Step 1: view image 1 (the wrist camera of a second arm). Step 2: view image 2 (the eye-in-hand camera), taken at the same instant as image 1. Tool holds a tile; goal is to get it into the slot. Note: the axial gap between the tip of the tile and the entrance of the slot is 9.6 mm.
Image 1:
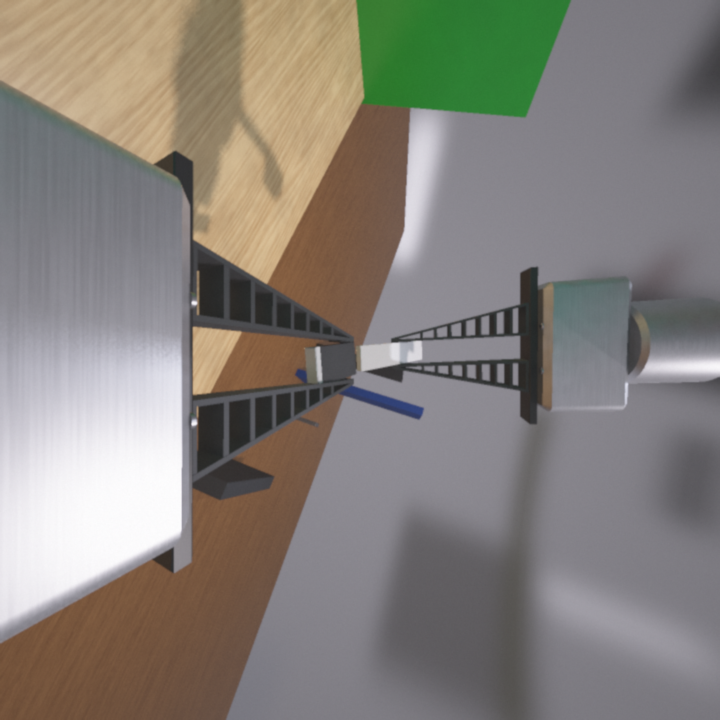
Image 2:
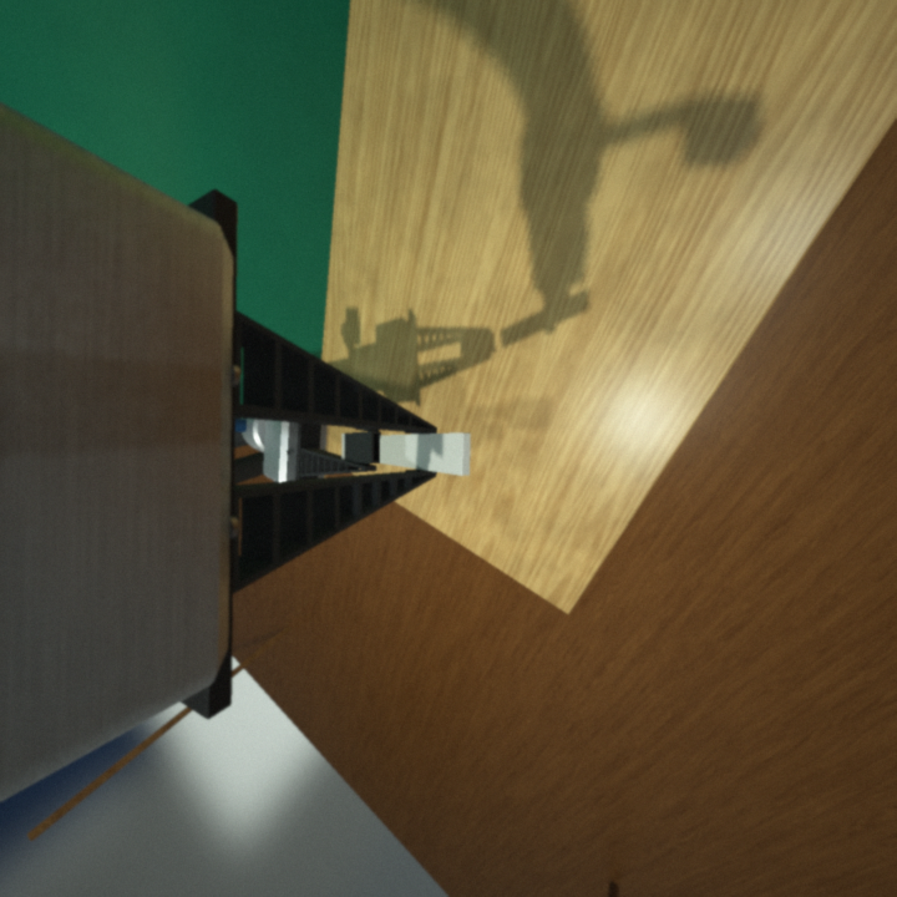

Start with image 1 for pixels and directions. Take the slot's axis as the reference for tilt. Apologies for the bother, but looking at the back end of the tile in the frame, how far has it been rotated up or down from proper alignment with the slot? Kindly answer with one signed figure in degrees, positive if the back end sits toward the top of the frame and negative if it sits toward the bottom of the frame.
-3.7°
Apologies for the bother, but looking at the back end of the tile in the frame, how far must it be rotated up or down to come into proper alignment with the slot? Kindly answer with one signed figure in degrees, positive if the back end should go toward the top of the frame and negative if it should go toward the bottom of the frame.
+3.7°
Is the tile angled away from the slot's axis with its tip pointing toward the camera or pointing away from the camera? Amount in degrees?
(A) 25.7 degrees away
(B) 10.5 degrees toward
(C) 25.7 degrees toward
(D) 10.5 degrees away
D
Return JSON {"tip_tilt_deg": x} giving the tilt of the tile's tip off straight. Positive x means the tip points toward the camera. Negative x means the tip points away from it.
{"tip_tilt_deg": -10.5}
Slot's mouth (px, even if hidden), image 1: x=350, y=358
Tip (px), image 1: x=358, y=358
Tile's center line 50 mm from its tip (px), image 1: x=395, y=353
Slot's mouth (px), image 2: x=376, y=447
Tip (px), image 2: x=383, y=449
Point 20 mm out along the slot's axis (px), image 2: x=393, y=447
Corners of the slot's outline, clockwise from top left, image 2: x=373, y=433, x=379, y=433, x=379, y=460, x=373, y=461
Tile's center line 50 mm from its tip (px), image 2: x=417, y=451
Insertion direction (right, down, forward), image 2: [-0.70, 0.01, 0.72]
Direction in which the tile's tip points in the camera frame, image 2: [-0.55, -0.02, 0.84]
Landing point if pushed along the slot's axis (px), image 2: x=375, y=449
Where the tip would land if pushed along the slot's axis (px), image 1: x=352, y=360
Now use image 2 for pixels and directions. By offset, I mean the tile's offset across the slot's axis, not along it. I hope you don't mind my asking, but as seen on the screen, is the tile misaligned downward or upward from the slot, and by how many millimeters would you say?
Downward, 1.4 mm
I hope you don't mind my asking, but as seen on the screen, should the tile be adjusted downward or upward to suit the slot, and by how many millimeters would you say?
Upward, 1.4 mm
